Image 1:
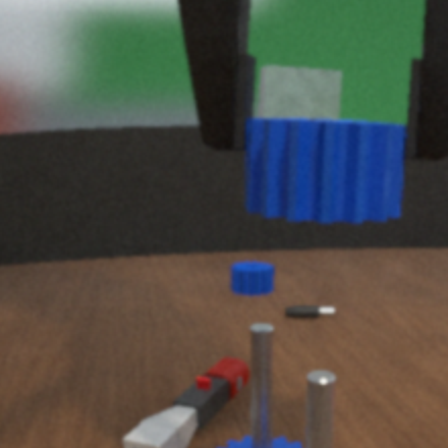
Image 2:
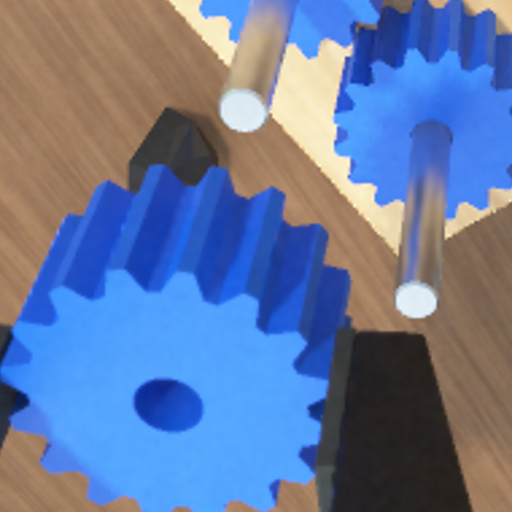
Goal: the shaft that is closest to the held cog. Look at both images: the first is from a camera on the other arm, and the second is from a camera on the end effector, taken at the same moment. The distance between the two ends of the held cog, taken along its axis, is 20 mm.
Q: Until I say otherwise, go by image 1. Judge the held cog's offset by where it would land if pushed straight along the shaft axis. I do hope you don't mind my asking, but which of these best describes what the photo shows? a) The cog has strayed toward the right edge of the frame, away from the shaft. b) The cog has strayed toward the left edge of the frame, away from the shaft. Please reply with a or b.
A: b

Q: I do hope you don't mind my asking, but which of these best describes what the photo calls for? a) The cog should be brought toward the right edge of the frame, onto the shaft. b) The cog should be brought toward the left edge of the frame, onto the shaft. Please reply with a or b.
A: a

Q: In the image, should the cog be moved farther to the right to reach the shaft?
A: Yes

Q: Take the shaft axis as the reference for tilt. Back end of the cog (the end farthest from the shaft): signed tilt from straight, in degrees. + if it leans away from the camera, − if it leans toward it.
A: -2.3°

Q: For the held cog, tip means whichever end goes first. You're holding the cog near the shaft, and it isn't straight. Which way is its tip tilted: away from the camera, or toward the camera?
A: away

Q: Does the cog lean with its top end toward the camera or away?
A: toward
